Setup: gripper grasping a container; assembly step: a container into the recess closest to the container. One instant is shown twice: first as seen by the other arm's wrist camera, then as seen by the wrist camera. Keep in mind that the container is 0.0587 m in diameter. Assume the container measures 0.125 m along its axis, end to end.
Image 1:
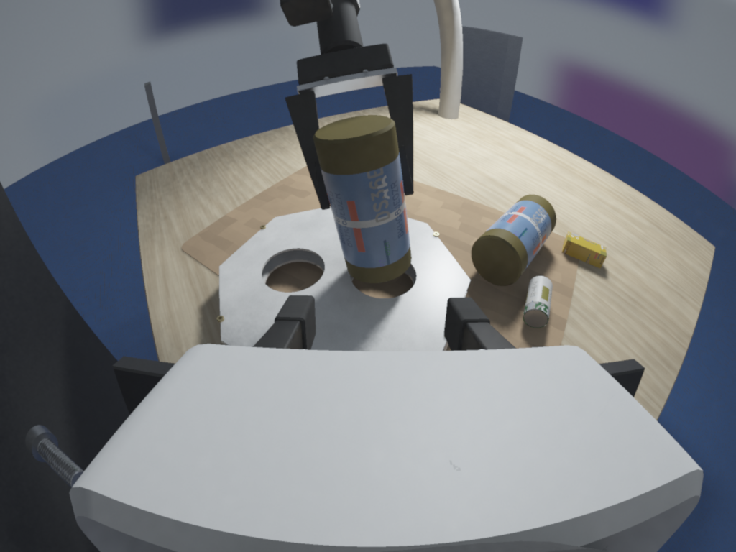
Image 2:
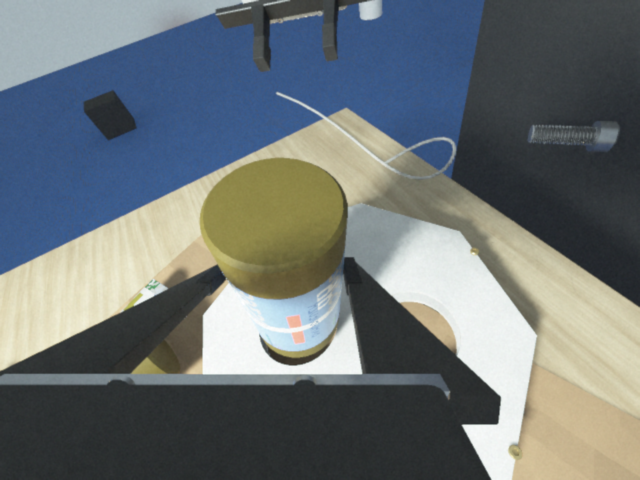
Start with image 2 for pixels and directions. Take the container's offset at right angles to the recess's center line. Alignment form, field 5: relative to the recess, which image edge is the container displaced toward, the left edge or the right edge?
Right edge
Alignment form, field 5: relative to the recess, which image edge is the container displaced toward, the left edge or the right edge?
Right edge
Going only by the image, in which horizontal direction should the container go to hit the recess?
Leftward
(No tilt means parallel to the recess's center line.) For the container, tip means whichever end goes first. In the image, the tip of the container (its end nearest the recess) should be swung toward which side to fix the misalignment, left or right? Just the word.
right
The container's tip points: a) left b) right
a
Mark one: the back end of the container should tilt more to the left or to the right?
left
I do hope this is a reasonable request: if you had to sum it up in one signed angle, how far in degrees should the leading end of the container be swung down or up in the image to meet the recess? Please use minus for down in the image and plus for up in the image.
-4°
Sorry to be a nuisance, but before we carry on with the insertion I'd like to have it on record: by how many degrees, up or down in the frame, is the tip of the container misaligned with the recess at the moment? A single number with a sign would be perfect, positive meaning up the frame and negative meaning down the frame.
+4°
